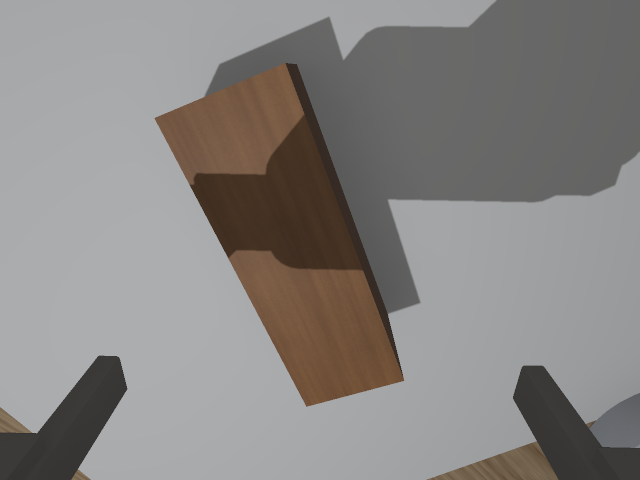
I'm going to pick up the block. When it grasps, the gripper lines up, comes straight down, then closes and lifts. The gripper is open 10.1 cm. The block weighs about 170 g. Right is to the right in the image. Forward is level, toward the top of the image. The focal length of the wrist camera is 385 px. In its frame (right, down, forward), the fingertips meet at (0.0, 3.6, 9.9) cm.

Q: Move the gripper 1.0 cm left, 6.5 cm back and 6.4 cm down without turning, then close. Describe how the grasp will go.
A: A finger catches its edge, and pushes it aside.

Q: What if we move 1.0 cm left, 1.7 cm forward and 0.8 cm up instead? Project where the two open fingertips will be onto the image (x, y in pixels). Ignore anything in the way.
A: (45, 339) and (500, 349)
